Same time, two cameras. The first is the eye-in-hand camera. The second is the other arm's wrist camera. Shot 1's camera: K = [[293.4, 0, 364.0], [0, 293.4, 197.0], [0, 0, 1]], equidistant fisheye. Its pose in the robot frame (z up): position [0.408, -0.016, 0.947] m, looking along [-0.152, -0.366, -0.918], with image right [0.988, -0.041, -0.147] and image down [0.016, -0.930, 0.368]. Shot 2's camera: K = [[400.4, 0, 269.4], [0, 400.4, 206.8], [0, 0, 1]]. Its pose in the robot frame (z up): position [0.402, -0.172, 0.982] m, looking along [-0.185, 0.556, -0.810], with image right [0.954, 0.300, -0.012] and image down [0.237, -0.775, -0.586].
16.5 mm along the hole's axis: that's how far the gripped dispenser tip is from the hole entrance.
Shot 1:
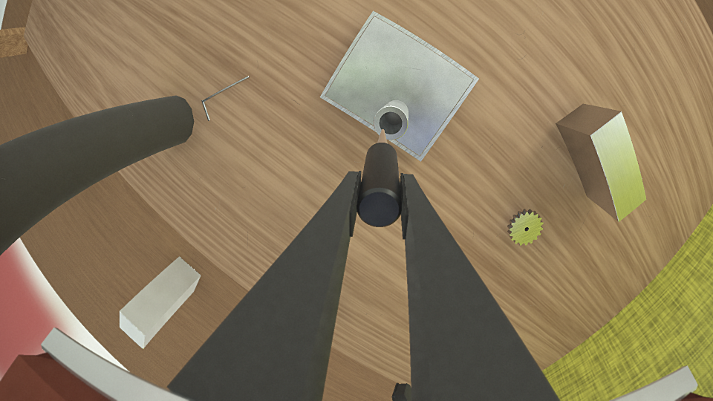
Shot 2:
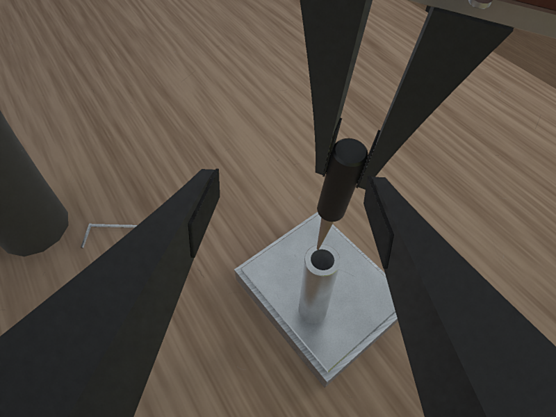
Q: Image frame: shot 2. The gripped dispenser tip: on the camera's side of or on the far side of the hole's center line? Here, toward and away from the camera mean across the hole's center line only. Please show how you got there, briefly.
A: Tip at (317, 248), hole at (322, 259)
Gap along the axis ≈ 16.5 mm
Pushed straight in, it lands at (315, 261)
Its miss has a component of 2.9 px towards the camera
Scale that way ≈ 1.33 px/mm
Offset = 2.9 / 1.33 = 2.2 mm
Answer: camera's side
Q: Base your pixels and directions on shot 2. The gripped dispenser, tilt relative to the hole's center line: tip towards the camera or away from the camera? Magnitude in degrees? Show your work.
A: If it were straight, the gripped dispenser would be seen about 31° from end-on
It's seen about 25° from end-on
Its rear end leans 31 - 25 = 6° towards the camera, so its tip points away from the camera
Answer: away, 6 degrees
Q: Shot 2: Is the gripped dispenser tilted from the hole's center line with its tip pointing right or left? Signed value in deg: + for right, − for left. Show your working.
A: Tip at (317, 248)
50 mm back along its center line: (330, 210)
If it were straight, that would be at (325, 200)
The difference has a component of 6.4 px right
At about 1.94 px/mm, that's 6.4 / 1.94 = 3.3 mm
Its rear end leans asin(3.3 / 50) = 4° that way, so its tip points left
Answer: -4
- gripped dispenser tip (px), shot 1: (382, 130)
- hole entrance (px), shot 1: (390, 123)
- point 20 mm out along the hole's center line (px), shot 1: (388, 127)
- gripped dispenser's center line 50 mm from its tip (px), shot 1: (381, 156)
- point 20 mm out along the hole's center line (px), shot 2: (325, 244)
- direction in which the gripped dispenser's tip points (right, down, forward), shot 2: [-0.03, 0.49, 0.87]
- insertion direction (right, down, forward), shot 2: [0.01, 0.59, 0.81]
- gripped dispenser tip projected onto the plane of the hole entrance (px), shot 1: (384, 126)
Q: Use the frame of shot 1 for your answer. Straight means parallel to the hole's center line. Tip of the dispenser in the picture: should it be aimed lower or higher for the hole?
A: lower
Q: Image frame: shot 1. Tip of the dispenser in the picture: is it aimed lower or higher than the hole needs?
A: higher
